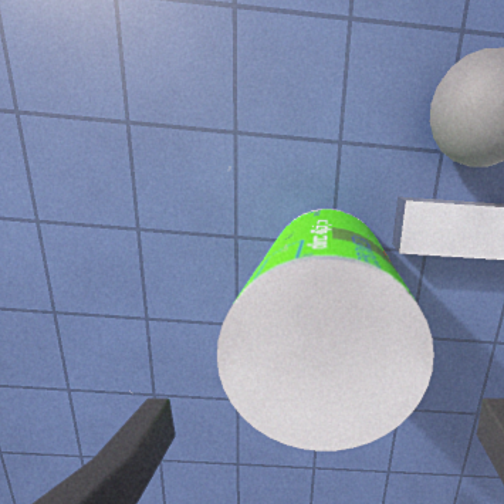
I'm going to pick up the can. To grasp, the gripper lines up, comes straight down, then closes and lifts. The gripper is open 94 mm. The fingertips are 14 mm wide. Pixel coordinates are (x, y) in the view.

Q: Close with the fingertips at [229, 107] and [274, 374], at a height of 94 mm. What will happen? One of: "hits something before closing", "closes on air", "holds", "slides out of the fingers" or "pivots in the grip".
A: hits something before closing
